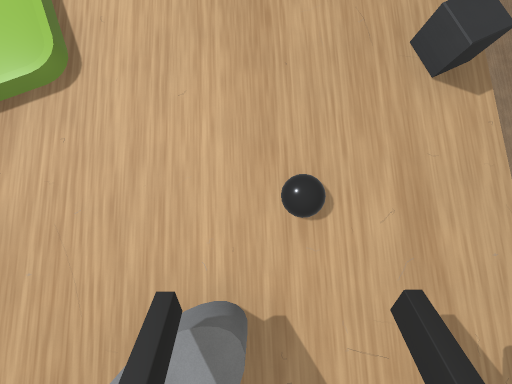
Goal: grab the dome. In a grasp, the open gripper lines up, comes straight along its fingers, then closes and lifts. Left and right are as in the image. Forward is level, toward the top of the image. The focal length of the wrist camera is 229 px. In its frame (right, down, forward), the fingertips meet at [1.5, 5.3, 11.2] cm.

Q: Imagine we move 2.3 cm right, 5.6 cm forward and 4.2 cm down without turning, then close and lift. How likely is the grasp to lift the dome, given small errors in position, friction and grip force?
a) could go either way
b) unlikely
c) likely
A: b

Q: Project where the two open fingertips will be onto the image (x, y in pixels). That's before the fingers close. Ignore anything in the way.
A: [235, 198] and [385, 197]
